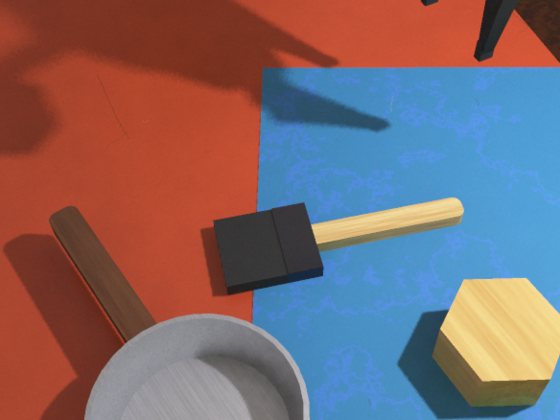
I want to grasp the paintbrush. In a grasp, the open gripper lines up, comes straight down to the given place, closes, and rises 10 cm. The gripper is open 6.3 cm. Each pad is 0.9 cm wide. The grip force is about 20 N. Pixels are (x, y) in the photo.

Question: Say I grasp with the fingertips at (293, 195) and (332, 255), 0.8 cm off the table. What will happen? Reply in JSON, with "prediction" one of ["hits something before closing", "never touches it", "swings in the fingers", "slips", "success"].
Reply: {"prediction": "success"}
